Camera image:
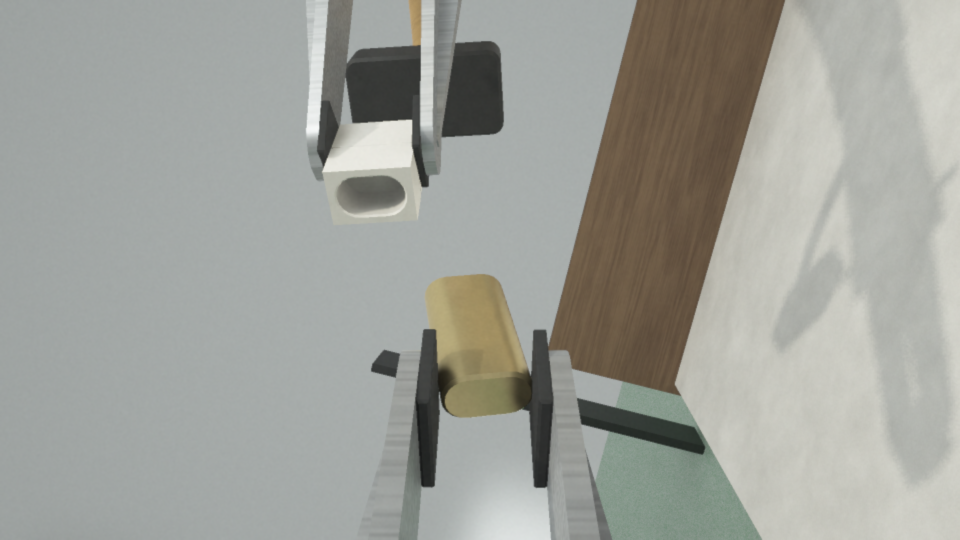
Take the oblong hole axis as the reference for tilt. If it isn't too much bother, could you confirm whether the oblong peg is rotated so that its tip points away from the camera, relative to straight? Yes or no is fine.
Yes
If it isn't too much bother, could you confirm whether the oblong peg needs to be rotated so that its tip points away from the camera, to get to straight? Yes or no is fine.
No
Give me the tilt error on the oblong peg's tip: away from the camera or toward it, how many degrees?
Away from the camera, 6°
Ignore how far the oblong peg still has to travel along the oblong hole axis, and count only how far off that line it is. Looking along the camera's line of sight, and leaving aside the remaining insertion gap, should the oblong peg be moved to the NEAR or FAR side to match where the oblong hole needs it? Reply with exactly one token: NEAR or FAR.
FAR
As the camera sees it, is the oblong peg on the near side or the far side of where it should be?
the near side
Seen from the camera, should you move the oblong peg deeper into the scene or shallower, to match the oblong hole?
Deeper
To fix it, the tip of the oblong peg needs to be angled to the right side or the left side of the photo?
It needs to be angled to the right side.
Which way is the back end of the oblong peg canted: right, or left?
It's canted right.
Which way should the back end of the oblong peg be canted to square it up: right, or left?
It should be canted left.
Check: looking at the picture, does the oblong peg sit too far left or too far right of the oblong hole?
Too far right
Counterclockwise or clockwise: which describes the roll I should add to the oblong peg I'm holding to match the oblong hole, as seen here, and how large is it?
Counterclockwise, 4°.
